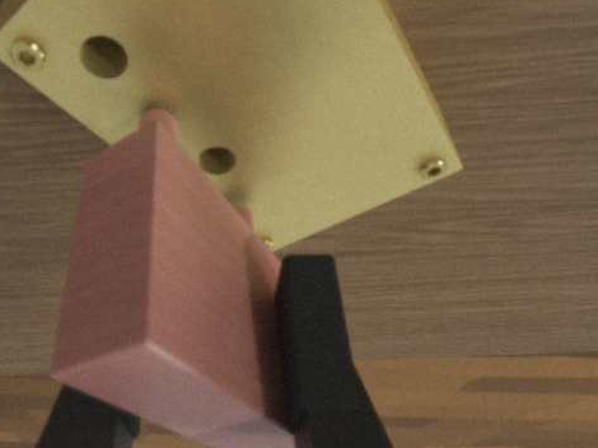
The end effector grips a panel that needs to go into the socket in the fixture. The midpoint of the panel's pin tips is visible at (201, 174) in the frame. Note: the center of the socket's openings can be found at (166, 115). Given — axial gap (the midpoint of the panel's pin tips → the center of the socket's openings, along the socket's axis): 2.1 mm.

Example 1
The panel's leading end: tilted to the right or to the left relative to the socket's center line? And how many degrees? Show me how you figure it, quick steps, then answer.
Leading end at (201, 174)
50 mm back along its center line: (209, 376)
If it were straight, that would be at (202, 383)
The difference has a component of 5.9 px to the right
At about 5.78 px/mm, that's 5.9 / 5.78 = 1.0 mm
Its back end leans asin(1.0 / 50) = 1° that way, so its leading end points to the left
Final answer: left, 1 deg
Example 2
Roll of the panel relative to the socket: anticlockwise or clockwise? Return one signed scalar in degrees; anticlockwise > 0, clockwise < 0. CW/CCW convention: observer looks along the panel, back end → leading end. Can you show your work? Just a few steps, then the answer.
Across its leading end, its midline runs from (188, 180) to (215, 167)
Matched to the socket, that would run from (189, 182) to (214, 165)
So it's rolled about 7° clockwise
Final answer: -7
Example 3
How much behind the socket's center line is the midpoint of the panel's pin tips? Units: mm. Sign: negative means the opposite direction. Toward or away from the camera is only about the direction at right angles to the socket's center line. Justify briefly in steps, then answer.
Leading end at (201, 174), socket at (166, 115)
Gap along the axis ≈ 2.1 mm
Pushed straight in, it lands at (201, 167)
Its miss has a component of 50.5 px away from the viewer
Scale that way ≈ 3.45 px/mm
Offset = 50.5 / 3.45 = 14.6 mm
Final answer: 14.6
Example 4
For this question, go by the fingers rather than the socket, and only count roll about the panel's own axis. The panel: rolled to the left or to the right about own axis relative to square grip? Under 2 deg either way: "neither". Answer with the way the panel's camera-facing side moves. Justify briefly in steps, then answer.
Across its leading end, its midline runs from (188, 180) to (215, 167)
Square in the fingers, that would run from (185, 174) to (218, 173)
So it's rolled about 31° to the left
Final answer: left
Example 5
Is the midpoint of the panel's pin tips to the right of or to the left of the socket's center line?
right
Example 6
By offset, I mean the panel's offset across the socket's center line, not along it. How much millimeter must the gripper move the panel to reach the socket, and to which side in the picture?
7.9 mm to the left
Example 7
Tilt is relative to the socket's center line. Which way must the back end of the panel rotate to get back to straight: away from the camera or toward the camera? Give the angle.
Away from the camera, 4°
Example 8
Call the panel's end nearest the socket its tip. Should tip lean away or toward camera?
toward
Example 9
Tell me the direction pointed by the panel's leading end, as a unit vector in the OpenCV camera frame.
[-0.04, -0.81, 0.59]
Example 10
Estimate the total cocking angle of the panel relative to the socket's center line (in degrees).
4 deg
